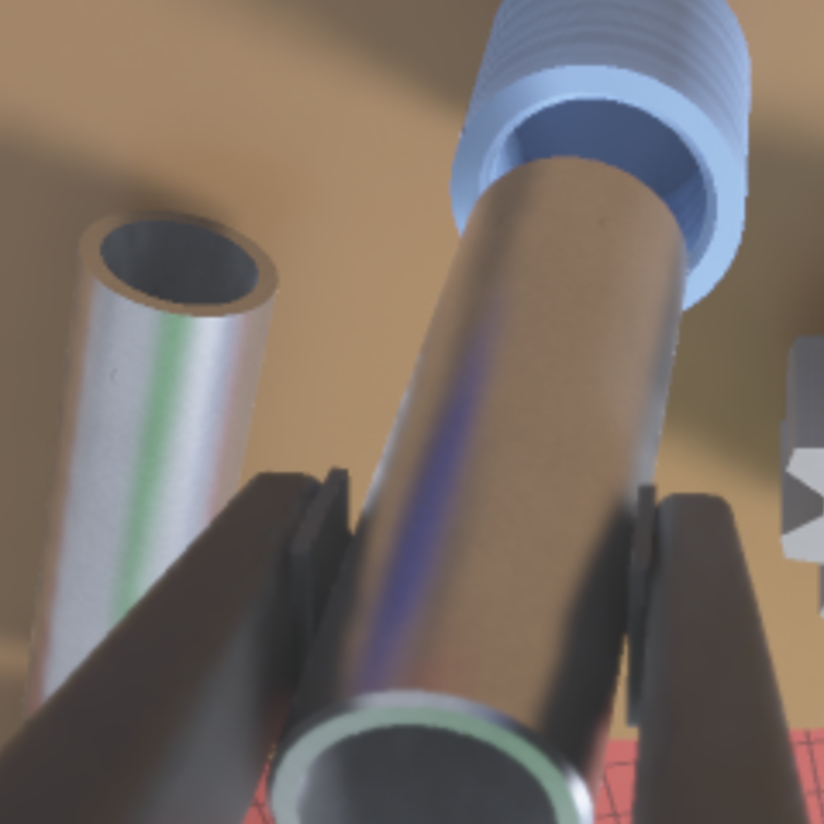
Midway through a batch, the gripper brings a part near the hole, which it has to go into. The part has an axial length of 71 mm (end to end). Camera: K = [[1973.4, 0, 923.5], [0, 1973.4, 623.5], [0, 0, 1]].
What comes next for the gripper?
Swing the part's rear end 2° right, pivoting on its tip. Move the part 1 mm right. Then guide it straight in.
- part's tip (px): [576, 260]
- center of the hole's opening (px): [598, 203]
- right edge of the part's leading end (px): [686, 284]
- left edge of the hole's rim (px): [490, 181]
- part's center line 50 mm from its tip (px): [484, 607]
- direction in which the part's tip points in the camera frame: [-0.01, -0.63, 0.78]
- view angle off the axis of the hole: 28°
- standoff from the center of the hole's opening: 12 mm
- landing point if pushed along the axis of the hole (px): [587, 197]
